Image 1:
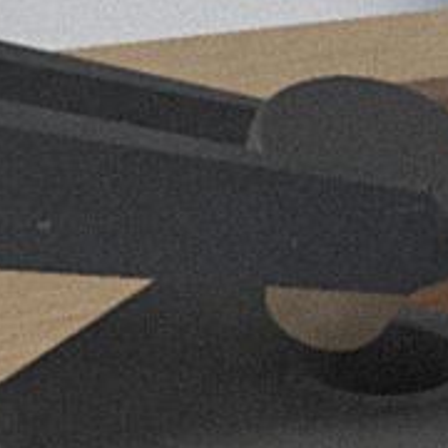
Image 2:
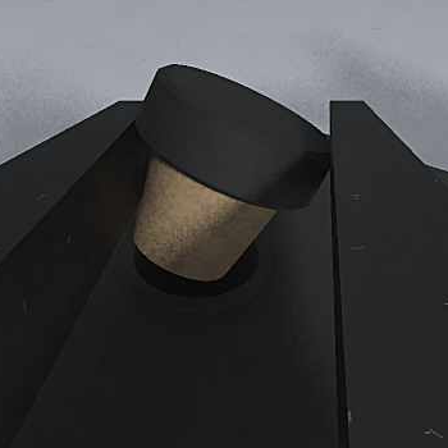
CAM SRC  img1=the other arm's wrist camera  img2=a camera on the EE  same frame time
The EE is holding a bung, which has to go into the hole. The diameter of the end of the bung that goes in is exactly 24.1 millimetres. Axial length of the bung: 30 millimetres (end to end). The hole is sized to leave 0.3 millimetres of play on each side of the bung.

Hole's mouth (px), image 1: (383, 357)
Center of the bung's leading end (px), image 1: (326, 304)
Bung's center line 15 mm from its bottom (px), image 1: (350, 230)
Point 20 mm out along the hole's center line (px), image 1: (385, 231)
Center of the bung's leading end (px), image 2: (181, 250)
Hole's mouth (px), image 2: (197, 254)
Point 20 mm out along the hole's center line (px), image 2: (201, 169)
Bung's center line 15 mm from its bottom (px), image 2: (215, 179)
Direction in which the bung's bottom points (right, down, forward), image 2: [-0.45, 0.87, 0.20]
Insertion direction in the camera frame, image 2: [-0.13, 0.87, 0.48]
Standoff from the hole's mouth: 8 mm
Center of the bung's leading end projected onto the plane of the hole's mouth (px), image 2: (180, 282)
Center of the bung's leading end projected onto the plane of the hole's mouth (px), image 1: (326, 351)

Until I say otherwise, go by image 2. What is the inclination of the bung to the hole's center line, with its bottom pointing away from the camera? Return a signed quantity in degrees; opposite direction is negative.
-12.2

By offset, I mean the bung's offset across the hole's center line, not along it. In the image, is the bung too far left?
Yes

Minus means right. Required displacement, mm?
-3 mm

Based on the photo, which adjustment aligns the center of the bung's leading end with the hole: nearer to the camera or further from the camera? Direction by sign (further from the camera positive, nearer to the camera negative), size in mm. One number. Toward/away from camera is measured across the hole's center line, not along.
8

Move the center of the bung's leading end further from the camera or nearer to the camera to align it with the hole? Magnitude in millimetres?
8 mm further

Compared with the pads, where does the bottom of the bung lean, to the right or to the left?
Left

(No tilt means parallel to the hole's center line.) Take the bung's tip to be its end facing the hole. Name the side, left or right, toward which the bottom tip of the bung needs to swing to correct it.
right

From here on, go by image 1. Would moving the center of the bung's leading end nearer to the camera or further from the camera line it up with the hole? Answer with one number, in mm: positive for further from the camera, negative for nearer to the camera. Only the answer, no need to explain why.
-2
